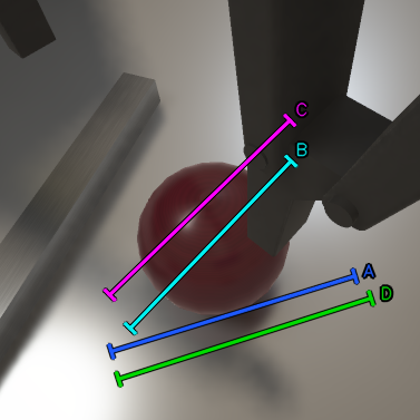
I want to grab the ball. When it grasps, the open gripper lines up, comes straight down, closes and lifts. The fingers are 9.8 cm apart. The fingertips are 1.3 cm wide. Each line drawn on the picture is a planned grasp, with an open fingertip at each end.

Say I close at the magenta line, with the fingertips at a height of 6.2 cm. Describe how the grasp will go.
It slips out of the fingers as they lift.
